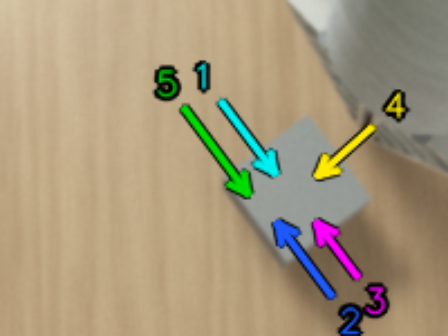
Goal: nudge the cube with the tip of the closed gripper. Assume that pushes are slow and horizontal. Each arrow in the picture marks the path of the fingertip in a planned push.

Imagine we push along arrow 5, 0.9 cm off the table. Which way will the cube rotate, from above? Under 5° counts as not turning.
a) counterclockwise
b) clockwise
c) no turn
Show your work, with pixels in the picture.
The push goes from [184, 108] to [247, 193].
In the picture, it goes mostly down.
The center of mass is at [294, 194].
The push's line passes left of the center of mass.
Pushing down, left of the center of mass, turns it counterclockwise.
Answer: a
